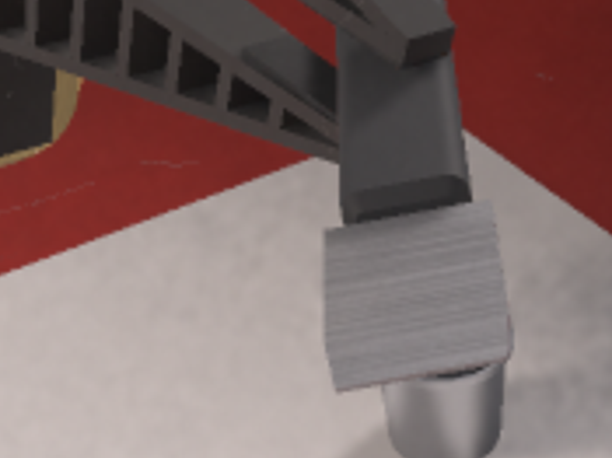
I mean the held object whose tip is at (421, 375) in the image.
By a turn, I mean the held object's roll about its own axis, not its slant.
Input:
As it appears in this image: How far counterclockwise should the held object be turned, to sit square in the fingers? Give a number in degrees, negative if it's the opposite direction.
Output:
-24
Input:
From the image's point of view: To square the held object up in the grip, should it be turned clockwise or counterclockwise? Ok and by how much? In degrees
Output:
clockwise, 24 degrees
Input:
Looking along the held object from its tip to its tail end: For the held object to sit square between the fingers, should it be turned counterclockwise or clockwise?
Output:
clockwise
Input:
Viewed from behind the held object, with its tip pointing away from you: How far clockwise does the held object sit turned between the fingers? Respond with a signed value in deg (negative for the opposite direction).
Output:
24
